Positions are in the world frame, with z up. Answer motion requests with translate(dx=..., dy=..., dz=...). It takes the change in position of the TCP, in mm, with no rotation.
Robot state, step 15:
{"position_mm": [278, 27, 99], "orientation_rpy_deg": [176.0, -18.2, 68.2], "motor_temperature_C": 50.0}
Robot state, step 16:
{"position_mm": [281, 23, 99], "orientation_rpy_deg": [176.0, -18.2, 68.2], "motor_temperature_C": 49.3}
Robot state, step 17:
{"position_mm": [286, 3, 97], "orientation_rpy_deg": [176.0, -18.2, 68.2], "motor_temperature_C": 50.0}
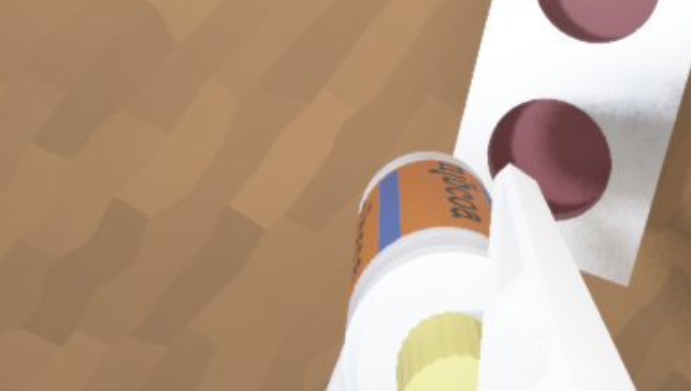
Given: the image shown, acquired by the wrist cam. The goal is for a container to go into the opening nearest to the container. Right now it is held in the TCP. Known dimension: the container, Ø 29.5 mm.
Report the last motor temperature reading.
50.0 C
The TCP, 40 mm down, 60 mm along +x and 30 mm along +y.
translate(dx=60, dy=30, dz=-40)
